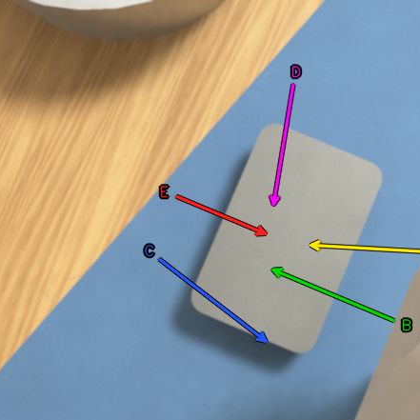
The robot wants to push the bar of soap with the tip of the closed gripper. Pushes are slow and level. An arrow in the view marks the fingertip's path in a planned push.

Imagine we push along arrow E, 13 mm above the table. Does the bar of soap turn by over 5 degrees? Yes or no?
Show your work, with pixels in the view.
The push goes from (177, 196) to (265, 233).
In the view, it goes mostly right.
The center of mass is at (286, 239).
The push's line passes through the center of mass.
Pushing right, through the center of mass, slides it with almost no turn.
Answer: No
